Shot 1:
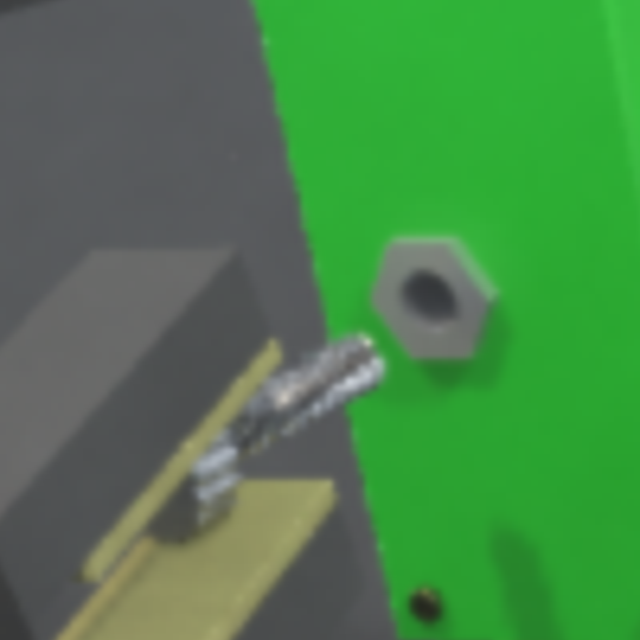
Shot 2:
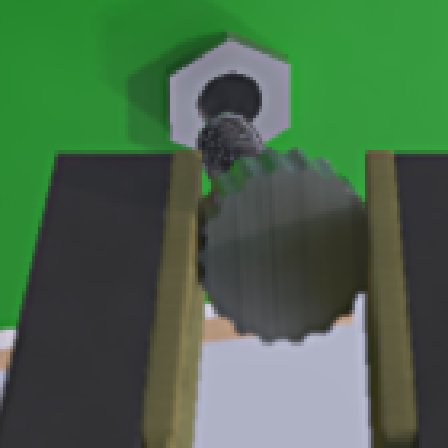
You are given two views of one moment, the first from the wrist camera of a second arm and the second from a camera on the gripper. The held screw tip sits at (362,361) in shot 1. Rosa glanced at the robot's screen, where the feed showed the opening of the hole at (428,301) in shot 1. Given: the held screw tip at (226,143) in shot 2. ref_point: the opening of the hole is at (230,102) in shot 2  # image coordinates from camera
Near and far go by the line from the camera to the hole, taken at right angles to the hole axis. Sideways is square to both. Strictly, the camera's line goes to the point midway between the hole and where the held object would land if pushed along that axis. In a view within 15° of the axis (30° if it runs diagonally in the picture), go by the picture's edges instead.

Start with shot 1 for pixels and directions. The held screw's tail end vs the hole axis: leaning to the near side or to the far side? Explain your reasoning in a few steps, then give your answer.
If it were straight, the held screw would be seen about 39° from end-on
It's seen about 50° from end-on
Its tail end leans 50 - 39 = 11° to the far side, so its tip points to the near side
Answer: Far side

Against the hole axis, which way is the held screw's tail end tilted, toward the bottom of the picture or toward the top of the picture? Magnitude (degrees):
7° up

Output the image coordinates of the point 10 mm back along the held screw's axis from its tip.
(291,398)

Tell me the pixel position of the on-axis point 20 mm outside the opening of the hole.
(326,375)

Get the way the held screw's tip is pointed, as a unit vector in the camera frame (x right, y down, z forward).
[0.61, -0.43, 0.67]

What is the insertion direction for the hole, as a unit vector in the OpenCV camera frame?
[0.41, -0.46, 0.79]

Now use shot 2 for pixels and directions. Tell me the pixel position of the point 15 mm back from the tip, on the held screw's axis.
(256,196)

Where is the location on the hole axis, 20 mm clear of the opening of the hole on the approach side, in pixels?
(268,213)

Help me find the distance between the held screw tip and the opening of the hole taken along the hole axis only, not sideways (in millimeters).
10.8

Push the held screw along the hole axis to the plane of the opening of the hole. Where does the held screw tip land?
(208,86)

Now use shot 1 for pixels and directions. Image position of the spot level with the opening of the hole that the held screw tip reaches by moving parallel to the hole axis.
(416,322)
